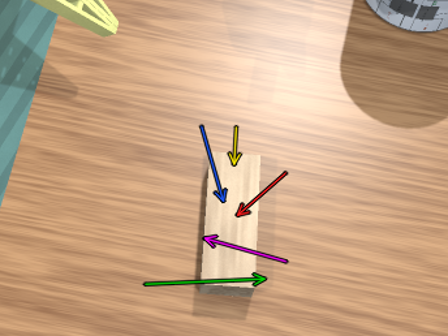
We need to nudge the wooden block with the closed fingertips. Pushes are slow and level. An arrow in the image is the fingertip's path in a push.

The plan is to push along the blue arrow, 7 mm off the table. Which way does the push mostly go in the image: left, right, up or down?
down

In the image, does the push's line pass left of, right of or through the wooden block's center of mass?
Through it

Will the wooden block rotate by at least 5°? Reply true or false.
false
